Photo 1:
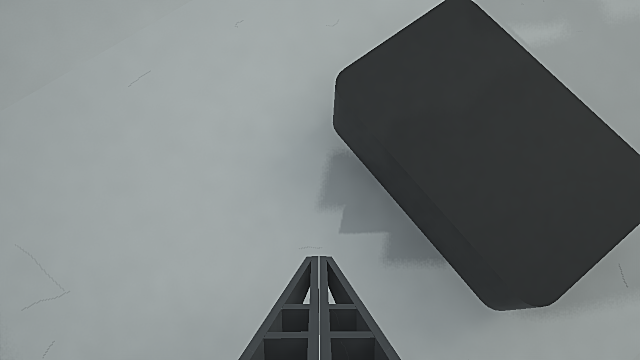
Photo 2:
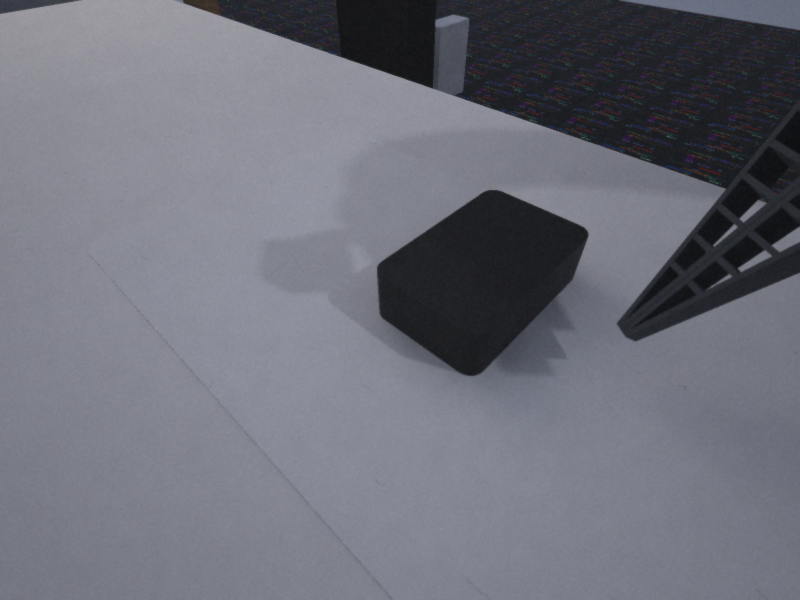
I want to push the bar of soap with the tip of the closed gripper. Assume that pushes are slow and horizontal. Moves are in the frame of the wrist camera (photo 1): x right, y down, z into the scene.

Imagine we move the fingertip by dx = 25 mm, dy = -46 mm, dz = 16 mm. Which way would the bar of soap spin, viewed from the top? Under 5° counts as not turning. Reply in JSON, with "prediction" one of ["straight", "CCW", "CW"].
{"prediction": "CW"}
